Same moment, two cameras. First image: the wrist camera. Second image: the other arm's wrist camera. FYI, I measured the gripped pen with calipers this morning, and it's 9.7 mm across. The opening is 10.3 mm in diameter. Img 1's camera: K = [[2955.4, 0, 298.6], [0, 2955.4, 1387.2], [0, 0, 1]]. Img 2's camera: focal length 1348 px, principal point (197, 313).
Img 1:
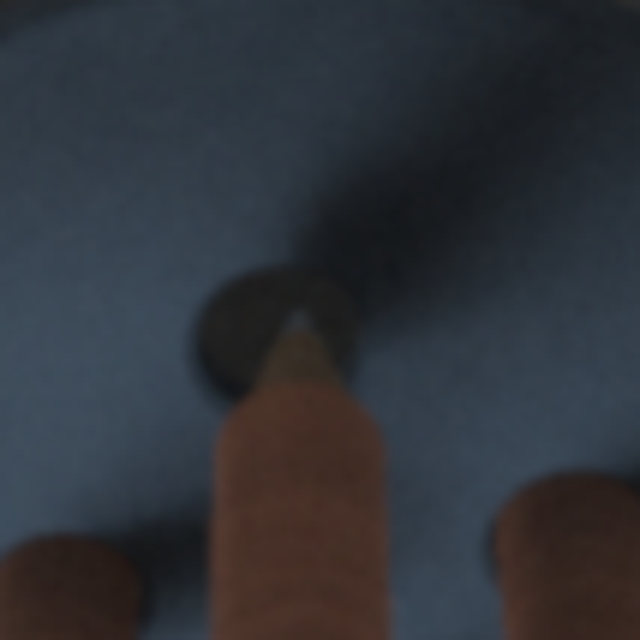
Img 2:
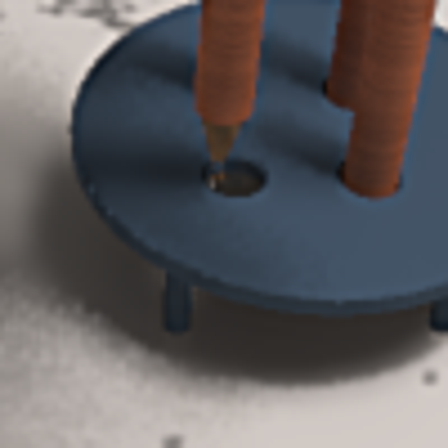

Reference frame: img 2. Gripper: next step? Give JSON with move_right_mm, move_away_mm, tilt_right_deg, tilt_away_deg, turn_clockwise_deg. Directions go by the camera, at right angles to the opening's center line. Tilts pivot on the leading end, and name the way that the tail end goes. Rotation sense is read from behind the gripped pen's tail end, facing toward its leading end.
{"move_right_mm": 3.1, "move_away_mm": 1.5, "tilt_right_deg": 0, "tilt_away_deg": 0, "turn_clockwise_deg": 0}
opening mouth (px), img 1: (280, 350)
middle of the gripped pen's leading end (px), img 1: (299, 318)
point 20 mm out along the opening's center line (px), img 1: (282, 550)
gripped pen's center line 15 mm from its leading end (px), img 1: (300, 467)
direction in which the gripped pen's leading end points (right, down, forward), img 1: [0.00, -0.79, 0.62]
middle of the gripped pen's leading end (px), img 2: (217, 171)
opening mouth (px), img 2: (235, 175)
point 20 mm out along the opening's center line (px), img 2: (244, 81)
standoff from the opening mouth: 1.8 mm
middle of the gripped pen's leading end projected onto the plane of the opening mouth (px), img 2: (216, 179)
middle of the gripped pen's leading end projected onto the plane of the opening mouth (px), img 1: (299, 301)
